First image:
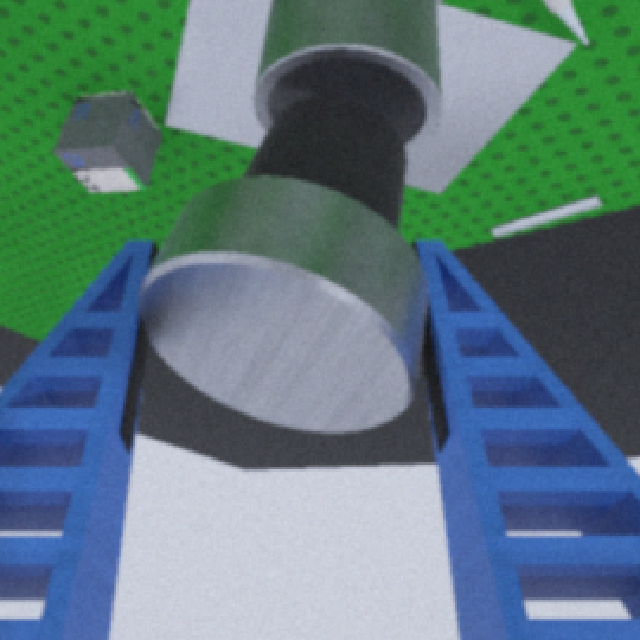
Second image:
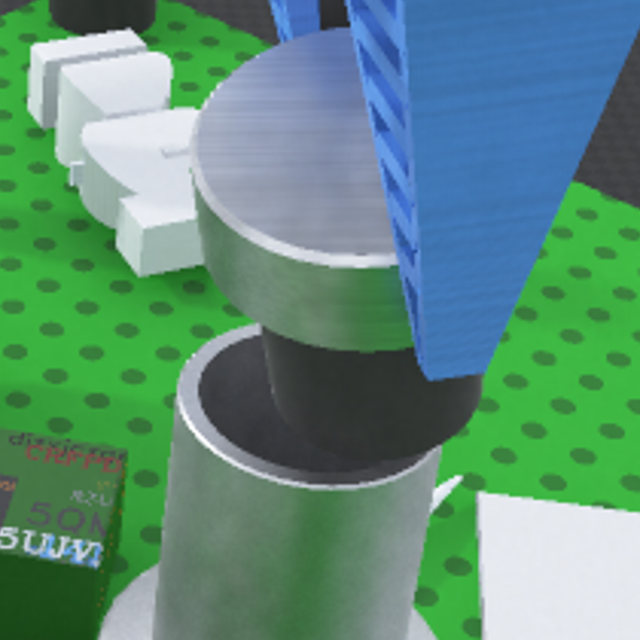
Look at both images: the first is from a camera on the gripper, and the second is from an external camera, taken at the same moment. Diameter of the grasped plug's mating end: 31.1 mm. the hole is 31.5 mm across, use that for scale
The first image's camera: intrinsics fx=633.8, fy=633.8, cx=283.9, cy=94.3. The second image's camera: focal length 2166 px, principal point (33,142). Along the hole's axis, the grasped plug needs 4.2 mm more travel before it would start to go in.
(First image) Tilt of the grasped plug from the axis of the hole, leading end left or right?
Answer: right
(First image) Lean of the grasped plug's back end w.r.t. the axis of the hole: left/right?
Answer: left
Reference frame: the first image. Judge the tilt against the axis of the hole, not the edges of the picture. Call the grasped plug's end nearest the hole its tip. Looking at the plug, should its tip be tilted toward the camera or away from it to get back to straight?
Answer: toward
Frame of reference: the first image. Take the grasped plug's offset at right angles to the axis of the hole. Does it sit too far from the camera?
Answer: Yes.
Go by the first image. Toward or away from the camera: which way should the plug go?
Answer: Toward the camera
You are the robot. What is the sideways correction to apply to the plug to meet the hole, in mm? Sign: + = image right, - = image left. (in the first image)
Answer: +1.4 mm
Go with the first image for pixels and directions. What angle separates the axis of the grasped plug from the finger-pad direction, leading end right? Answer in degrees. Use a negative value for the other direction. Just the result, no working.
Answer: 16
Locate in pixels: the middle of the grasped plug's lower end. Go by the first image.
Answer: (335,153)
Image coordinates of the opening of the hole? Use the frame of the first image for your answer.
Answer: (345,112)
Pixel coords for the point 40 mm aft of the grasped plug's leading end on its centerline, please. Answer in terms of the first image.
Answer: (279,321)
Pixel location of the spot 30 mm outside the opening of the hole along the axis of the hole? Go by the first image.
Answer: (336,251)
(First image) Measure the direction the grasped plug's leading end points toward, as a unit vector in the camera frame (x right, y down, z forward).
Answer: [0.28, -0.59, 0.76]
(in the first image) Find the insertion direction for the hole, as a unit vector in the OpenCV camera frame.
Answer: [0.12, -0.76, 0.64]
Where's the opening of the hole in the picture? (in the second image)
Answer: (311,398)
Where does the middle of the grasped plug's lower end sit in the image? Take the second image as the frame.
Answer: (376,378)
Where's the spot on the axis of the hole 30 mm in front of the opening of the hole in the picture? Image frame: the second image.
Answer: (337,218)
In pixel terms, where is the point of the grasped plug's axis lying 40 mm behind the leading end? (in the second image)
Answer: (366,168)
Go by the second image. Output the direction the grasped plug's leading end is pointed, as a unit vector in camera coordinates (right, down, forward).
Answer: [0.14, 0.73, 0.67]
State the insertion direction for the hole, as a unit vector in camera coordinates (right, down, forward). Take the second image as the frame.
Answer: [-0.05, 0.85, 0.52]
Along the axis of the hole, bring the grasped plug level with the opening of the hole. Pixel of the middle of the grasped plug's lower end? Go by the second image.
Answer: (372,402)
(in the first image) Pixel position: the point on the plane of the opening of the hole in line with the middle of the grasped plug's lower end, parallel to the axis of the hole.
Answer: (337,137)
